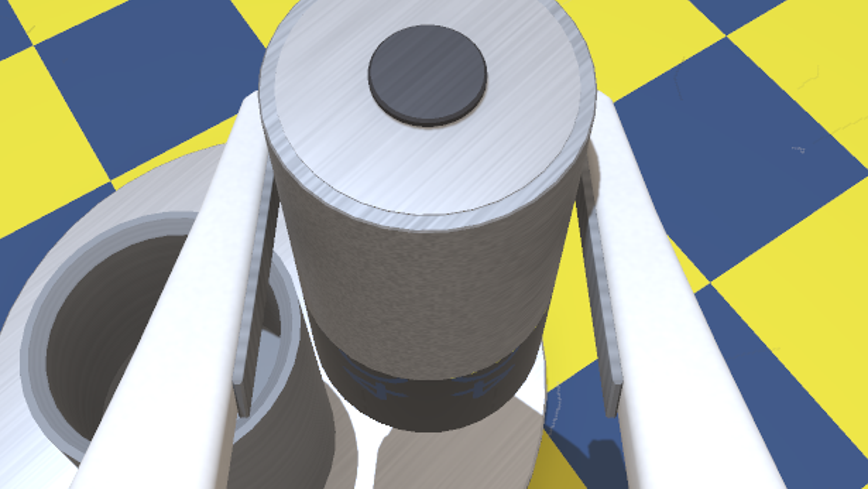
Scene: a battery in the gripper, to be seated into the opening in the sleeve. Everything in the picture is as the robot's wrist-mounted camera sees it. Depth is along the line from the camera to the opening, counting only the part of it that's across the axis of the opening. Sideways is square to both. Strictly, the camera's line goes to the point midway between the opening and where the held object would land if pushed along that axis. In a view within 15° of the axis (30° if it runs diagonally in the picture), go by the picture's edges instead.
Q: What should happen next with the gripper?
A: Swing the battery's back end 2.4° away from the camera, pivoting on its tip. Shift the battery 37 mm left and 15 mm away from the camera. Then slide it straight in.
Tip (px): [427, 319]
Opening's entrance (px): [161, 333]
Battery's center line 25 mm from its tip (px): [427, 242]
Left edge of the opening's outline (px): [43, 375]
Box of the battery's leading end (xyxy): [313, 217, 541, 432]
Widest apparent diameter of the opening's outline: 248 px
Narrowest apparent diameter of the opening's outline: 209 px
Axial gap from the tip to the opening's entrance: 6 mm
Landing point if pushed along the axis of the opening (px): [428, 336]
